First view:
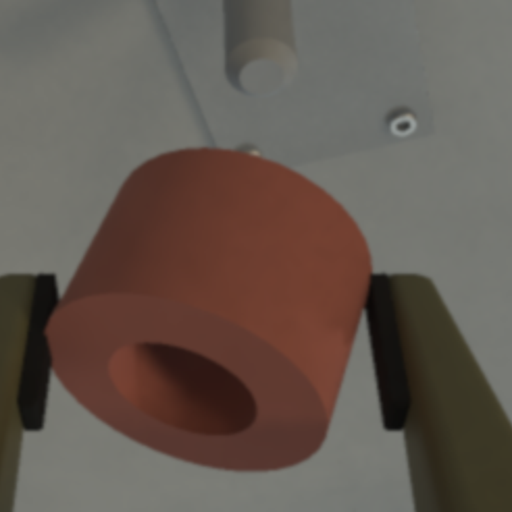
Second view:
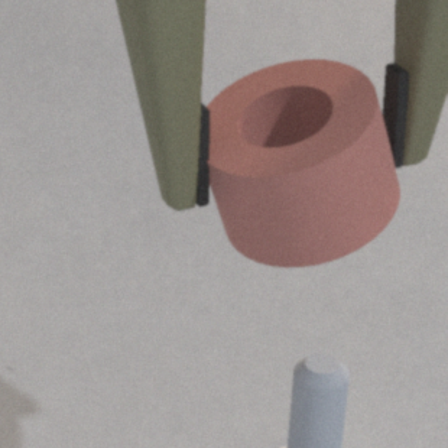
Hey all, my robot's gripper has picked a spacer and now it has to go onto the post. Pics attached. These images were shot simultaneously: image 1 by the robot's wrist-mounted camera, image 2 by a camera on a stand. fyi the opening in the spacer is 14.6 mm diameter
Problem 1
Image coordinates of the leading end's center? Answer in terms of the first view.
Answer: (240, 247)

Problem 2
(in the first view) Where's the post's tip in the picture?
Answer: (261, 77)

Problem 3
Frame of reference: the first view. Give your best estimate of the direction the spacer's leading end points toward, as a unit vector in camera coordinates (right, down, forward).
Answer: [0.32, -0.76, 0.57]

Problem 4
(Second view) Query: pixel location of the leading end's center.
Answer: (311, 208)

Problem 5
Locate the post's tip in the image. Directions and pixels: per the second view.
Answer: (322, 363)

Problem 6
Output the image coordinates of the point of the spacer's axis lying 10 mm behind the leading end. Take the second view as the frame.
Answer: (297, 159)

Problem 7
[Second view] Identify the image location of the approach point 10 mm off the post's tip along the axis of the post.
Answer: (327, 314)

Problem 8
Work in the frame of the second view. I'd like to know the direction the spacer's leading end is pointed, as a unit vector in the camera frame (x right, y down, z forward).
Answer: [0.33, 0.71, 0.62]

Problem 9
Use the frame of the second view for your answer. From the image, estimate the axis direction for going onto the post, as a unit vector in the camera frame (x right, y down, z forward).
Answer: [0.03, 0.83, 0.56]

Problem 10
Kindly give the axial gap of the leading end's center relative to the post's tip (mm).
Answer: 29.8

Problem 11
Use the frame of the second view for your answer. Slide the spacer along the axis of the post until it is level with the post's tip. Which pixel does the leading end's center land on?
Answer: (298, 361)

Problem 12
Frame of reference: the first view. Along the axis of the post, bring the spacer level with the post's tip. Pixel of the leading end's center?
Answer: (233, 65)

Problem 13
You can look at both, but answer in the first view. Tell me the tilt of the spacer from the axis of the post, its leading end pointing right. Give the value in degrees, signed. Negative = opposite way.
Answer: 19

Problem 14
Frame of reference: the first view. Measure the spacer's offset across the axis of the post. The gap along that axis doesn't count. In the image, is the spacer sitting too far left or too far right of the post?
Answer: Left

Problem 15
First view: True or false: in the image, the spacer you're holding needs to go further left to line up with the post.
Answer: False

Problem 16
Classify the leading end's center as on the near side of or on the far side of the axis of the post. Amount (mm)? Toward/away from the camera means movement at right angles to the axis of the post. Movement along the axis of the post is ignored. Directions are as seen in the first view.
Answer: 2.1 mm to the near side

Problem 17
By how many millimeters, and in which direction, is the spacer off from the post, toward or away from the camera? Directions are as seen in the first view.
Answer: 2.1 mm toward the camera
